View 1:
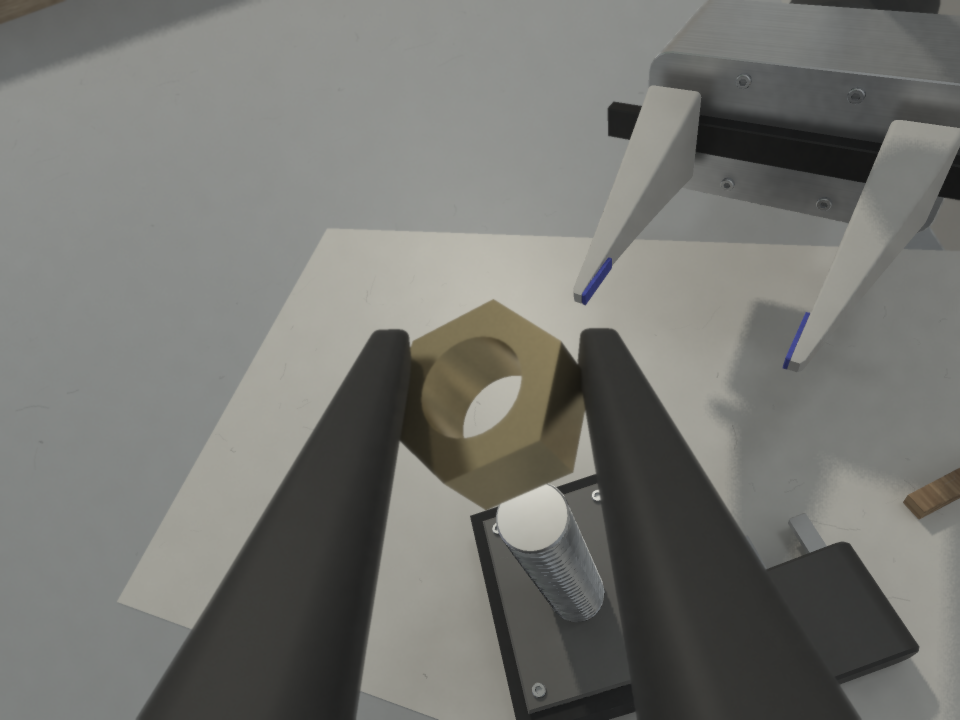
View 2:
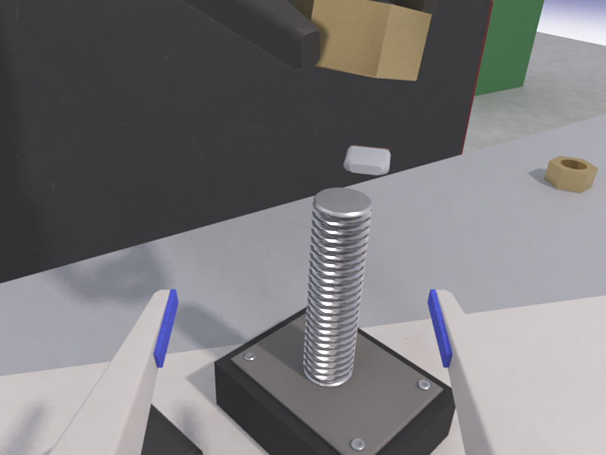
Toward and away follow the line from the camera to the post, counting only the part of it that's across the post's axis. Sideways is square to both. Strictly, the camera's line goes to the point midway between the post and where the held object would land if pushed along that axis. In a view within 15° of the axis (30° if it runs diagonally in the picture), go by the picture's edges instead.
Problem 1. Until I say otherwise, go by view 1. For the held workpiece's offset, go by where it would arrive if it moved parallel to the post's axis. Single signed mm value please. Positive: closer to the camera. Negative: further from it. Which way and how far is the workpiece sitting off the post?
-1.3
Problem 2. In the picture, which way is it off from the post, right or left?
right
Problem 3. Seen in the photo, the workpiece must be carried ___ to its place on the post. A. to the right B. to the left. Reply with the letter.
B
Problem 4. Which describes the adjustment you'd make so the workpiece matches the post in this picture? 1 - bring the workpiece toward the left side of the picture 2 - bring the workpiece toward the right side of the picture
1
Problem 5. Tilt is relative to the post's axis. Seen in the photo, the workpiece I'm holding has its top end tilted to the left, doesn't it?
Yes
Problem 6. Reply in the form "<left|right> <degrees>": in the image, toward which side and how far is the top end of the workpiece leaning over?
left 11
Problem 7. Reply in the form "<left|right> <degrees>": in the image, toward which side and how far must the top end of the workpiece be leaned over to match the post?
right 11
